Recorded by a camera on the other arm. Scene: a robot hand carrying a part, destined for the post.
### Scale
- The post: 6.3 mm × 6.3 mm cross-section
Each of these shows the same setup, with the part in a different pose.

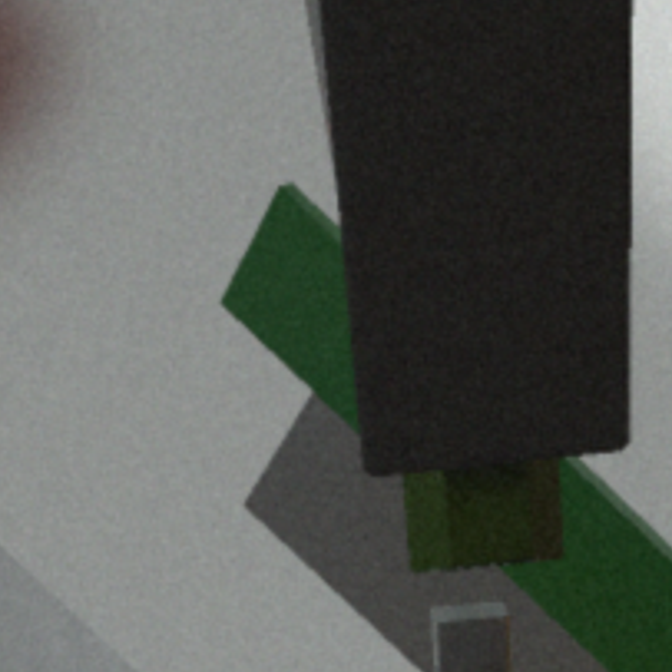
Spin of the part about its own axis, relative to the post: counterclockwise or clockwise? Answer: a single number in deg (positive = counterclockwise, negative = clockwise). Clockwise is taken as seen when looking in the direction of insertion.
0
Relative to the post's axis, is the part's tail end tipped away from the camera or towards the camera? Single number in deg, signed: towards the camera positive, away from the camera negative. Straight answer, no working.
-10
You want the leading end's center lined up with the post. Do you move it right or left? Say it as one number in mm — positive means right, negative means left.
-2
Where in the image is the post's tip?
(468, 611)
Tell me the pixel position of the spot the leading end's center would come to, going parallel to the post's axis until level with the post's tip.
(488, 600)

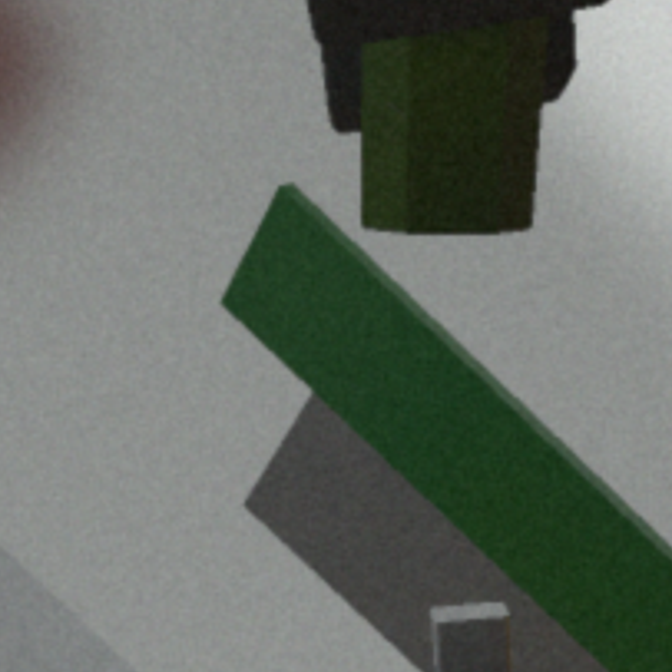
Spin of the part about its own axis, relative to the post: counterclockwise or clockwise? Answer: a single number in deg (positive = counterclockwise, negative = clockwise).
0
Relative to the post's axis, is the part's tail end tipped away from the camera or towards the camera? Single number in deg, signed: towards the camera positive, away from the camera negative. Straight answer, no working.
9
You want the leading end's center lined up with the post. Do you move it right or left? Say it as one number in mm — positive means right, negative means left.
0
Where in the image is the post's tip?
(468, 611)
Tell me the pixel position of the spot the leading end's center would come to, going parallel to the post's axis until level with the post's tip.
(467, 603)

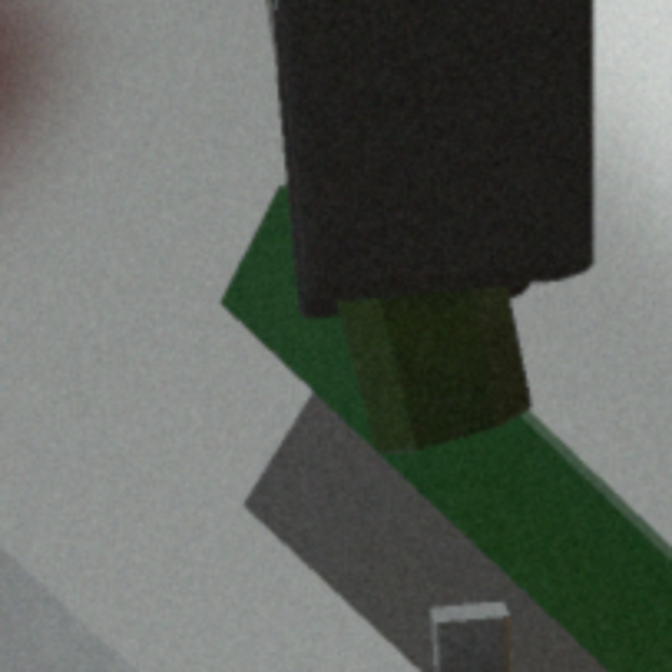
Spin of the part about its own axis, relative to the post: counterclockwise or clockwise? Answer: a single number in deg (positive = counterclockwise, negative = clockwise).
-1
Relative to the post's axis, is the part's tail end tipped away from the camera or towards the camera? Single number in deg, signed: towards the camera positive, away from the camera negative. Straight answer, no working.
3
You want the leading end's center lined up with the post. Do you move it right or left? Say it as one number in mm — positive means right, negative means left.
0
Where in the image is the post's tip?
(468, 611)
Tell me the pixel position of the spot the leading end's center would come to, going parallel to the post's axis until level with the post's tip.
(464, 601)

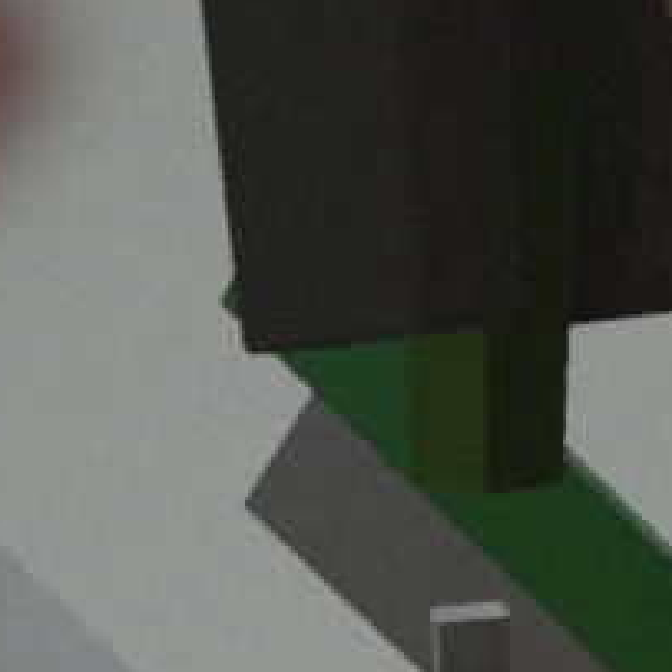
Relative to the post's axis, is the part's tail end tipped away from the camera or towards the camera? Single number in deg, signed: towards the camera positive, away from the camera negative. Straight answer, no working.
9
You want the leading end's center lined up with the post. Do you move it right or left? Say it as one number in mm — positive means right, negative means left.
-2
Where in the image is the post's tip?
(468, 611)
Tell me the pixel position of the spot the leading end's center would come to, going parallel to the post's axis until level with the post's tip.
(494, 615)

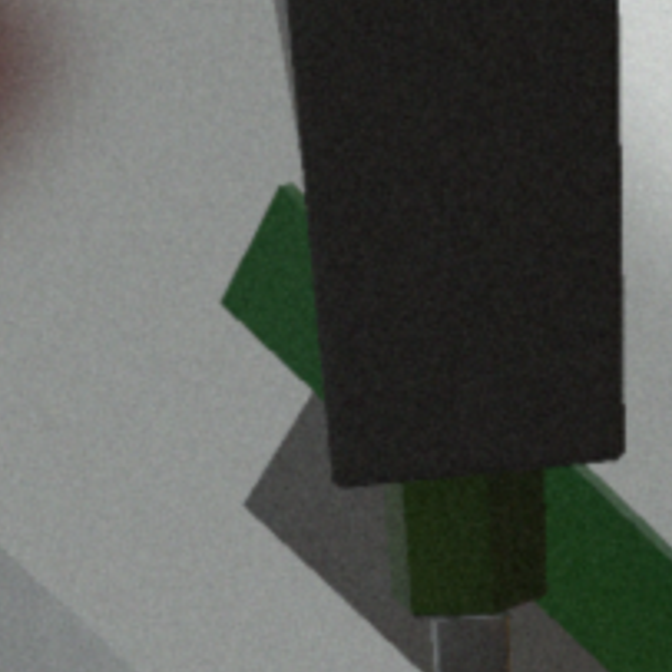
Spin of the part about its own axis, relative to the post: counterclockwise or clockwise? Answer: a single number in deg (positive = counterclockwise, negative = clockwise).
-17
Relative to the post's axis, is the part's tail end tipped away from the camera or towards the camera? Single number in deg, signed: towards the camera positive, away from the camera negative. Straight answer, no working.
4
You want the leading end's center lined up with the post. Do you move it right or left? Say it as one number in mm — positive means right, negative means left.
0
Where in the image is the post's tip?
(468, 611)
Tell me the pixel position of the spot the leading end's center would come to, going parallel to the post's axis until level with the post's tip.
(468, 611)

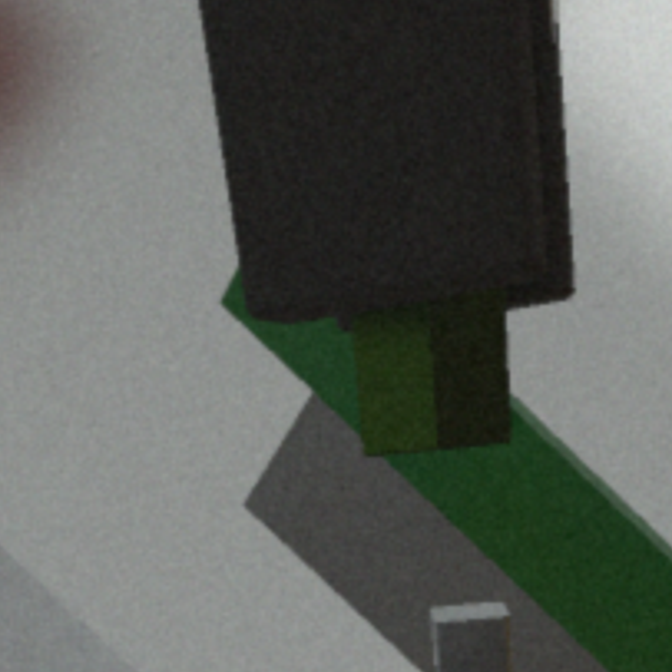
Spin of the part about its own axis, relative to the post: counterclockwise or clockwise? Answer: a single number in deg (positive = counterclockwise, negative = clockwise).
-32
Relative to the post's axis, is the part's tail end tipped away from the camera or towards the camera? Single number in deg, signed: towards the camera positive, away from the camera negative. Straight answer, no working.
-3
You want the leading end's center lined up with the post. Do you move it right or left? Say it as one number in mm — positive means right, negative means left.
2
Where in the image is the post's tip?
(468, 611)
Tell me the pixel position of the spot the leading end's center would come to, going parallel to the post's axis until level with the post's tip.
(447, 613)

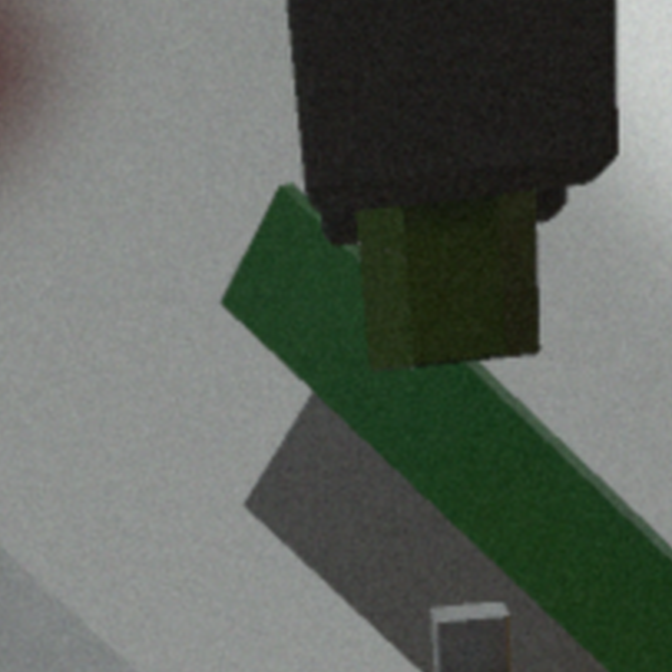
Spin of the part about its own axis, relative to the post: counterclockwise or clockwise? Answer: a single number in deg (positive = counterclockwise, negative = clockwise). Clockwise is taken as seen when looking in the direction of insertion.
0
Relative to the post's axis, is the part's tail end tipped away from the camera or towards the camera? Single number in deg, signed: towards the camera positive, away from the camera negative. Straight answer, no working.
0
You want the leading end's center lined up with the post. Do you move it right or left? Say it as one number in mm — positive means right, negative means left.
0
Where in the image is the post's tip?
(468, 611)
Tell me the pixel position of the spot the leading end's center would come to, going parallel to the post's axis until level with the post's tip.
(468, 611)
